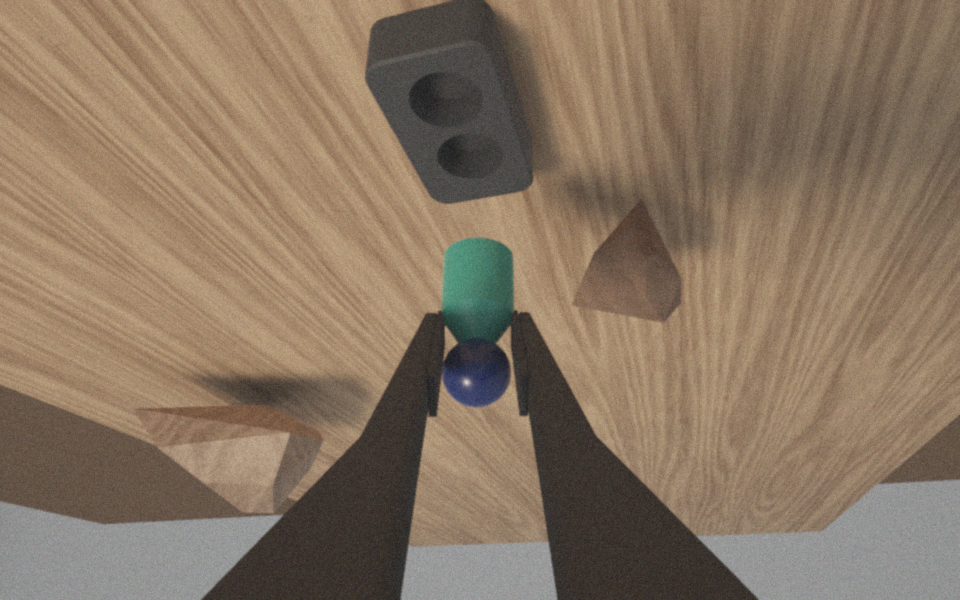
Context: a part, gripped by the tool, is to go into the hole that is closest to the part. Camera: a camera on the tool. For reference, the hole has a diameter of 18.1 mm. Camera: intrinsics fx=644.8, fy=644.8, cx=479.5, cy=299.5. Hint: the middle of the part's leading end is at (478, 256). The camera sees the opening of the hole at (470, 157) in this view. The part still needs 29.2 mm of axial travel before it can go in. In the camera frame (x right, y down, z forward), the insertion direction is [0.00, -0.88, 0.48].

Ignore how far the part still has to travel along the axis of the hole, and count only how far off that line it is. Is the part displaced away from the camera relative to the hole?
Yes

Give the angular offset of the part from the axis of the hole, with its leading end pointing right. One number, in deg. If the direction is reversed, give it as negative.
+1

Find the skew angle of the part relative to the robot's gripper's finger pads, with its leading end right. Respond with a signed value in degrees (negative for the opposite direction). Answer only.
+1

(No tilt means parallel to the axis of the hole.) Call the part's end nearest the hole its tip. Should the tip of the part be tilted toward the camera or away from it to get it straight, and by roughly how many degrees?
Toward the camera, 2°

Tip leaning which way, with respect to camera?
Away from the camera.

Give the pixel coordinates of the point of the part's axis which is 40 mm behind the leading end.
(476, 403)

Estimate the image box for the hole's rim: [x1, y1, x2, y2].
[437, 133, 503, 178]

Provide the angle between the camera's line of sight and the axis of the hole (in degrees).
49°

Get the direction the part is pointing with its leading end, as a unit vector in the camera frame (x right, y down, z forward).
[0.01, -0.86, 0.51]

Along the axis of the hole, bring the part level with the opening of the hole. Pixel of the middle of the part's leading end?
(478, 168)
